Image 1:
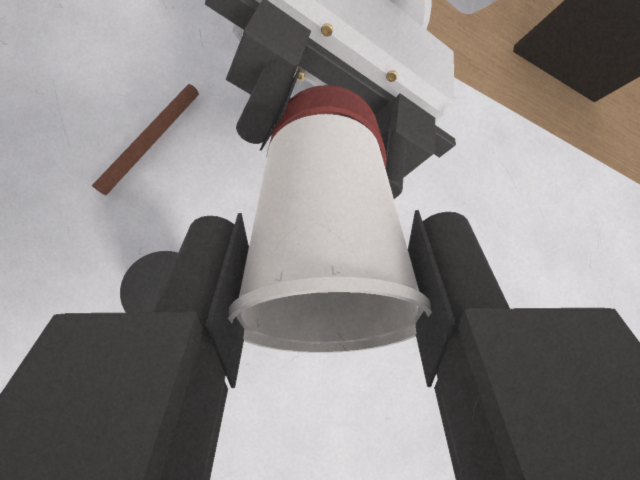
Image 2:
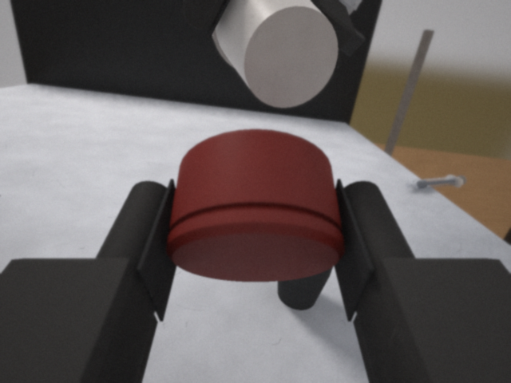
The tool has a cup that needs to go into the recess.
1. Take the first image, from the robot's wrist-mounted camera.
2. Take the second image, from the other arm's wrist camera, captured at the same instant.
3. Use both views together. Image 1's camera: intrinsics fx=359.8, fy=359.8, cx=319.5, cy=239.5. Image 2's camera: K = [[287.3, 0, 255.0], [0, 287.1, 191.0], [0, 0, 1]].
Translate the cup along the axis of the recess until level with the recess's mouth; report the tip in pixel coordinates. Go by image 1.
(323, 115)
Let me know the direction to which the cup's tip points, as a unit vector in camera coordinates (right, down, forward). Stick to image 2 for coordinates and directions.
[0.20, 0.67, -0.71]
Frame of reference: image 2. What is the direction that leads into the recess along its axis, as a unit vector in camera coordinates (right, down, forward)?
[0.00, 0.86, -0.50]
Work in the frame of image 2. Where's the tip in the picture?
(291, 62)
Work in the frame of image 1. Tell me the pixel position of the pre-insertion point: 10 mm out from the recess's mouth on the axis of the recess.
(326, 181)
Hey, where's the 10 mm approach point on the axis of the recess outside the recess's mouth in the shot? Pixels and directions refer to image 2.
(255, 150)
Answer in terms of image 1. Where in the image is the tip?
(323, 159)
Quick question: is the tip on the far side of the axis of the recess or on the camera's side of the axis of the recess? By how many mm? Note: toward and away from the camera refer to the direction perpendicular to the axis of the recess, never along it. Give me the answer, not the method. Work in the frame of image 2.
camera's side, 14.1 mm
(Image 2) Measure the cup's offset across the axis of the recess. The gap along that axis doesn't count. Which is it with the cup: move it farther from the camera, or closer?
Move it farther from the camera, 14.1 mm.
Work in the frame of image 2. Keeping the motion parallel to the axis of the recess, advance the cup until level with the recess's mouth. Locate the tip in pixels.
(299, 144)
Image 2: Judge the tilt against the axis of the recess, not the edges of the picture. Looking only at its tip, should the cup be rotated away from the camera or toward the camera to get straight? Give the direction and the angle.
Away from the camera, 15°
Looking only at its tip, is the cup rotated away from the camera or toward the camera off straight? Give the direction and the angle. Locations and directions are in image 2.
Toward the camera, 15°
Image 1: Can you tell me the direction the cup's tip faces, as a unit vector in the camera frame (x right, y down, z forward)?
[-0.02, -0.86, 0.51]
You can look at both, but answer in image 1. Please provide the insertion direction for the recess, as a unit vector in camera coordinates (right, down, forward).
[0.01, -0.64, 0.77]
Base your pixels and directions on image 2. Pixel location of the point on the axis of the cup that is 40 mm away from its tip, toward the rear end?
(261, 25)
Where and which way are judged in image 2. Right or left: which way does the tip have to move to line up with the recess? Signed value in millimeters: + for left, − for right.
+11.7
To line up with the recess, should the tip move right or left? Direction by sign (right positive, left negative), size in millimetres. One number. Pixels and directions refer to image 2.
-11.7
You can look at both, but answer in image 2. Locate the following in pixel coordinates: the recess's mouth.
(255, 179)
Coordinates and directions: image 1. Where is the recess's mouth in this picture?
(326, 167)
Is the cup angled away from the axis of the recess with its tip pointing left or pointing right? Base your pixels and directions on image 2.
right
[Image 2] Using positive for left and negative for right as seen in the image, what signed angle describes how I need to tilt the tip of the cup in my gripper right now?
13°
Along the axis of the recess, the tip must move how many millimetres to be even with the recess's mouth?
30.3 mm
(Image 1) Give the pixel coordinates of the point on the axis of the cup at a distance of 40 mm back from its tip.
(329, 311)
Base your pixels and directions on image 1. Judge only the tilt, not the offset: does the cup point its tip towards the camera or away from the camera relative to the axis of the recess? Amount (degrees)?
towards, 20°
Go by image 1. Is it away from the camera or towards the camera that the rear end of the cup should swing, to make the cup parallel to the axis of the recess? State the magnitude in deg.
towards, 20°
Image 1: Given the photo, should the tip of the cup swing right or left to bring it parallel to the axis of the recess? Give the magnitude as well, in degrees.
right, 1°
